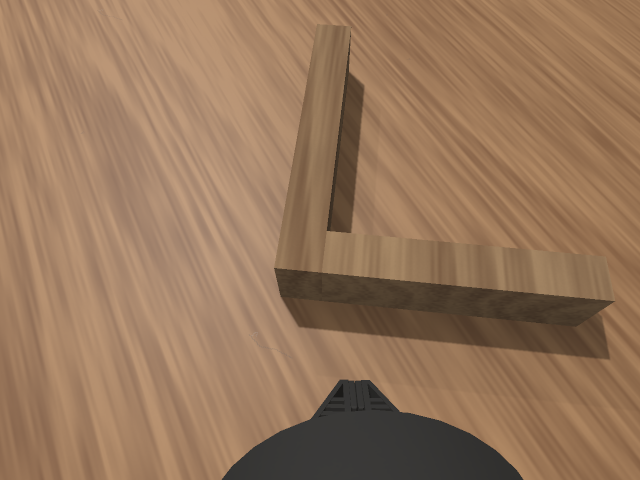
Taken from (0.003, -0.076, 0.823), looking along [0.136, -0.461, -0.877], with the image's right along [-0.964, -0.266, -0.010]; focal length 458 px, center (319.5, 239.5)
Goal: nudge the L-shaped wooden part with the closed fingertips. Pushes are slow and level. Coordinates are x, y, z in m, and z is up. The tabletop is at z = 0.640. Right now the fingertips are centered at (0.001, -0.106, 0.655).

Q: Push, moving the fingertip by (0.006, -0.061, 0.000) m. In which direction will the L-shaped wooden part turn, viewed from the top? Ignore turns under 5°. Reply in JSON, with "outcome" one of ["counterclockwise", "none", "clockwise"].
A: {"outcome": "none"}

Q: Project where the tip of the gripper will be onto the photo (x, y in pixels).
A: (375, 249)

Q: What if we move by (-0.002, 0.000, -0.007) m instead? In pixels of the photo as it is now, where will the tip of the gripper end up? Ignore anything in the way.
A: (357, 405)

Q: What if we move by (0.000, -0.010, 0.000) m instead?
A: (360, 372)
